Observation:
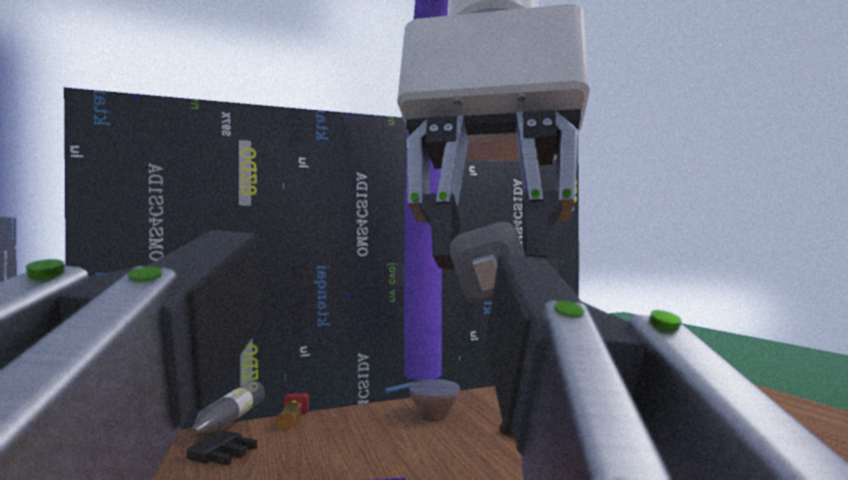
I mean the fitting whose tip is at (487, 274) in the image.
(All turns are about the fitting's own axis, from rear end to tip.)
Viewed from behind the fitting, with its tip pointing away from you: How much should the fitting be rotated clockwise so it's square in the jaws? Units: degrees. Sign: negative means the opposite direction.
-17

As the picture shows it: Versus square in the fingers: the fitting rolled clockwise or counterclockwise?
Counterclockwise
